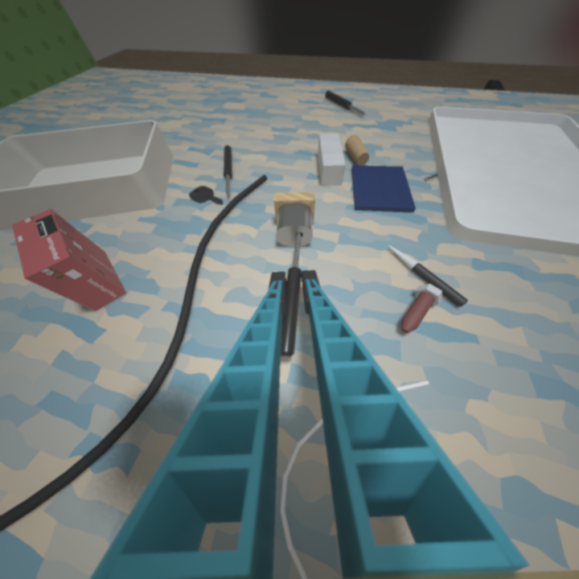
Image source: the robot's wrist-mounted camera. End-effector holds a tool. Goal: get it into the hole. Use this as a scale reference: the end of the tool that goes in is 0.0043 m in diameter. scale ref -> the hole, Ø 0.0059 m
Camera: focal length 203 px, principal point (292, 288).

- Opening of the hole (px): (299, 234)
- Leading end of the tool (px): (299, 231)
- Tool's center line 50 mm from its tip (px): (292, 287)
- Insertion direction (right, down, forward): [0.01, -0.87, 0.50]
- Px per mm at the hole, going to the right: 1.2
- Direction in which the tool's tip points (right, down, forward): [0.10, -0.88, 0.46]
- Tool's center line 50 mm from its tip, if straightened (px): (299, 286)
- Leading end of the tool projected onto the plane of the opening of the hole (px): (299, 230)

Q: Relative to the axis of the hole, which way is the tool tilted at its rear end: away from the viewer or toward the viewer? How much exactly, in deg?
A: Away, 2 degrees

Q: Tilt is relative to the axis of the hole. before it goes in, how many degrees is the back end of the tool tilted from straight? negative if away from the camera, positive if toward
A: -2°

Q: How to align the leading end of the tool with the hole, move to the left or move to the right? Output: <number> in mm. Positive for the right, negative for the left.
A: 0.4

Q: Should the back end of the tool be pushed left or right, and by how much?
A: Right, 5°

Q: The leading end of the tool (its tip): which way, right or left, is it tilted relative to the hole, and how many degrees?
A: Right, 5°

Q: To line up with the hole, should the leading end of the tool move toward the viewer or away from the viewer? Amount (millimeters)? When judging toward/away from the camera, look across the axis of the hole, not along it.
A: Away, 4.8 mm

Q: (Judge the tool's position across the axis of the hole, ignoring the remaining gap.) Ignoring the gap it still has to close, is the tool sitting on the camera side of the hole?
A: Yes
